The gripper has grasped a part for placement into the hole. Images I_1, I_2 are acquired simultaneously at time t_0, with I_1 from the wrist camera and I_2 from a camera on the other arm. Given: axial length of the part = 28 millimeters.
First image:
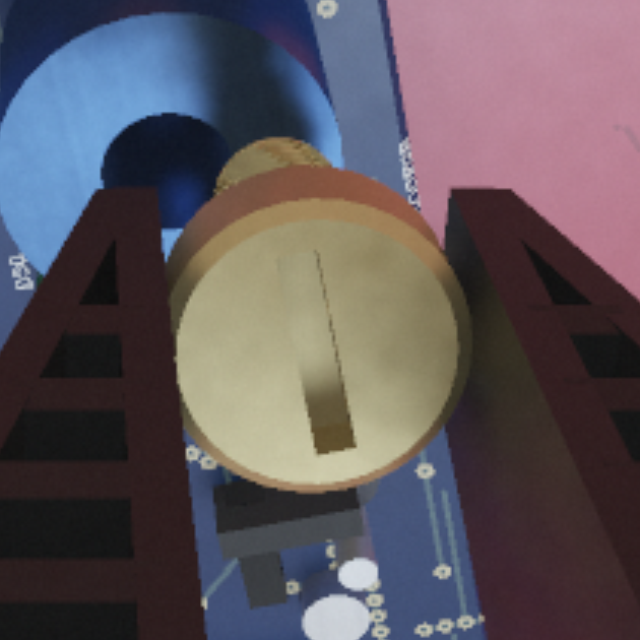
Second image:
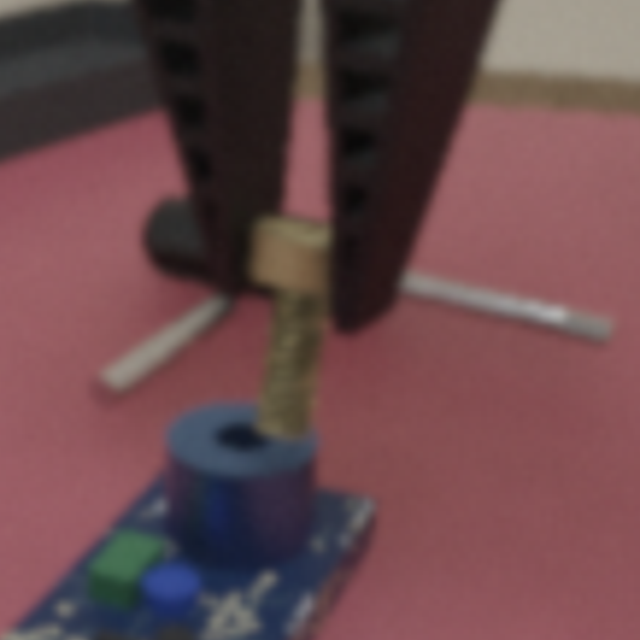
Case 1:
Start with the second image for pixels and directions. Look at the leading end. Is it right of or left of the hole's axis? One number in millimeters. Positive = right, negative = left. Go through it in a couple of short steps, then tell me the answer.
Leading end at [282, 430], hole at [242, 436]
Gap along the axis ≈ 3.1 mm
Pushed straight in, it lands at [280, 450]
Its miss has a component of 39.2 px right
Scale that way ≈ 7.18 px/mm
Offset = 39.2 / 7.18 = 5.5 mm
Final answer: 5.5
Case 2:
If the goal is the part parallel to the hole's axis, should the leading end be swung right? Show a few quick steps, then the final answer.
Leading end at [282, 430]
20 mm back along its center line: [304, 287]
If it were straight, that would be at [288, 294]
The difference has a component of 16.4 px right
At about 7.6 px/mm, that's 16.4 / 7.6 = 2.2 mm
Its back end leans asin(2.2 / 20) = 6° that way, so its leading end points left
Final answer: yes
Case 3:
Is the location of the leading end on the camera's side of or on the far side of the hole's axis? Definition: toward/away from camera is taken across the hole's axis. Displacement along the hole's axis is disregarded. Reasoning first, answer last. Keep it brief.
The second image: leading end at [282, 430], hole at [242, 436]
The first image: leading end at [277, 197], hole at [167, 172]
Let g be the gap along the axis, d the offset away from the second image's camera, and s the offset to the right in the second image
s ≈ 5.5 mm
In the second image it looks 1.0 mm out along the axis: 0.88 g + 0.48 d - 0.01 s = 1.0
In the first image it looks 2.1 mm out along the axis: 0.49 g - 0.78 d - 0.4 s = 2.1
Solving: g = 3.1 mm, d = -3.5 mm
Final answer: camera's side
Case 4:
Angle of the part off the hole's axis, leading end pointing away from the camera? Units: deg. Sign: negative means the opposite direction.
-13
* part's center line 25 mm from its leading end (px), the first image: [311, 335]
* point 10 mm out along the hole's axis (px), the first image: [175, 256]
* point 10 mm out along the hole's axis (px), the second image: [244, 372]
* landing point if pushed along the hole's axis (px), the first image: [272, 172]
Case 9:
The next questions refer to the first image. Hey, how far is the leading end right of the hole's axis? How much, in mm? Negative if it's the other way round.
6.4
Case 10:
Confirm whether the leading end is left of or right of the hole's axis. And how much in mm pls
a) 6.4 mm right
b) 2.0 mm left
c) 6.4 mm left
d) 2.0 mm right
a
